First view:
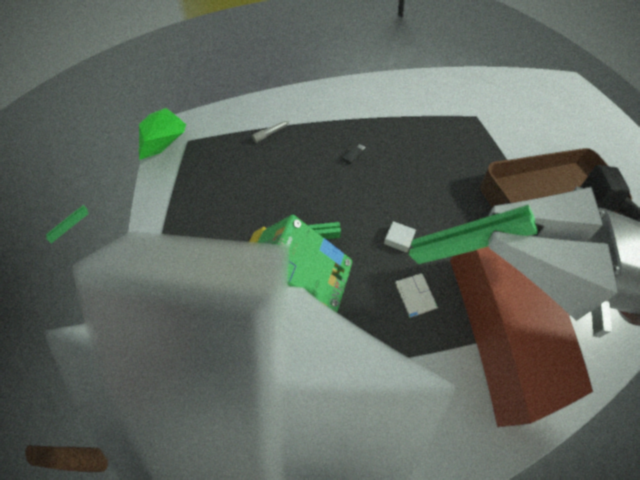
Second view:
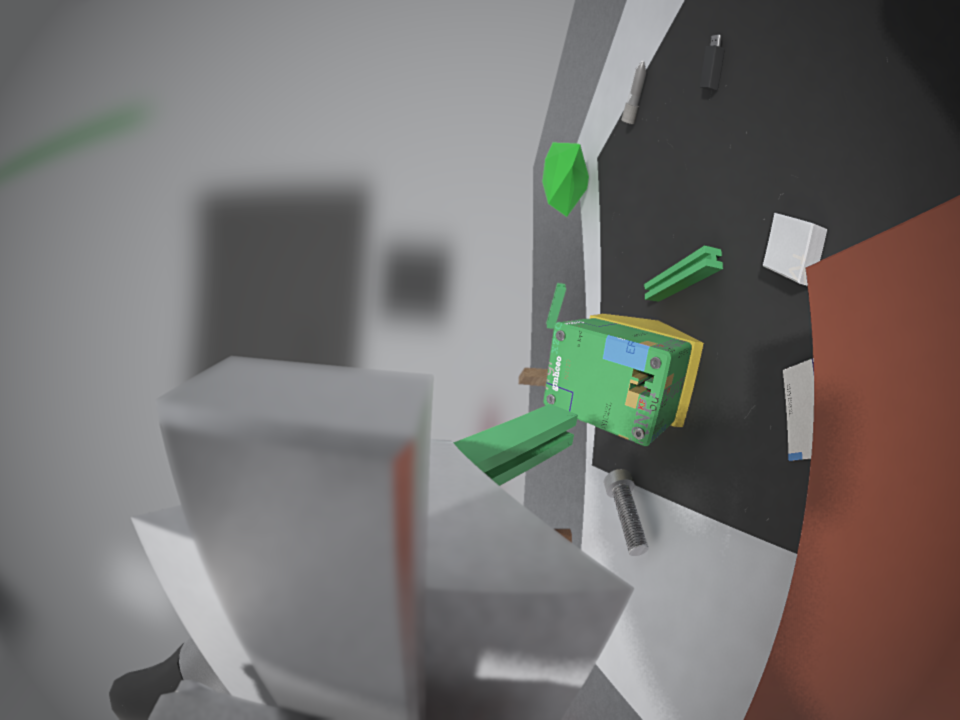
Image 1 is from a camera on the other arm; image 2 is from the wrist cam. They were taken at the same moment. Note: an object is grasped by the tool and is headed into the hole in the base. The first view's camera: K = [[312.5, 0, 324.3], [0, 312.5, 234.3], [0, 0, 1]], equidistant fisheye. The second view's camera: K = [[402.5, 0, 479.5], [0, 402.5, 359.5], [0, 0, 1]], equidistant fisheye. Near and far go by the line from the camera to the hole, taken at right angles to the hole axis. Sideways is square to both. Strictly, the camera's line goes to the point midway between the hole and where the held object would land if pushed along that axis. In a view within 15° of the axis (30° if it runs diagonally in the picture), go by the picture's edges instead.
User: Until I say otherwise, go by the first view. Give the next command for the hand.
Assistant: It's lined up and straight, so guide it straight in.
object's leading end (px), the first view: (415,252)
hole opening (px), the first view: (338,271)
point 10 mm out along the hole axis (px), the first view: (348,269)
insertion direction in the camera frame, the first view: [-0.64, 0.25, 0.72]
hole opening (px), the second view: (641,382)
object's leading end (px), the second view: (561,424)
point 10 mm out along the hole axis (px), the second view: (632,387)
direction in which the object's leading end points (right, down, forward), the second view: [0.70, -0.15, 0.70]
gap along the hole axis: 63 mm
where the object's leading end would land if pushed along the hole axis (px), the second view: (641,383)
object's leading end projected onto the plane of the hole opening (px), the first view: (338,271)
